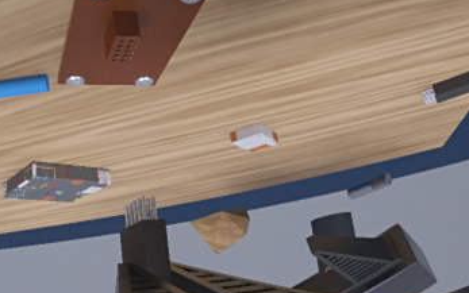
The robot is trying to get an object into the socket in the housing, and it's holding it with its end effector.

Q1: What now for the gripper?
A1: Turn the object 10 degrees anticlockwise, as seen from its back end. Then guide it straight in.
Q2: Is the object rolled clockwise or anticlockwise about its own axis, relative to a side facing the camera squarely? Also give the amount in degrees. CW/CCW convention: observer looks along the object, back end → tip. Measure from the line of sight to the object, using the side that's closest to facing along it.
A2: 25 degrees clockwise
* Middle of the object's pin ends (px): [139, 201]
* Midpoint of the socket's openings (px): [122, 51]
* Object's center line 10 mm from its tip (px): [143, 241]
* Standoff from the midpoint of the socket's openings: 42 mm
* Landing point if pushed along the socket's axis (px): [122, 51]
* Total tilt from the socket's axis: 0 degrees
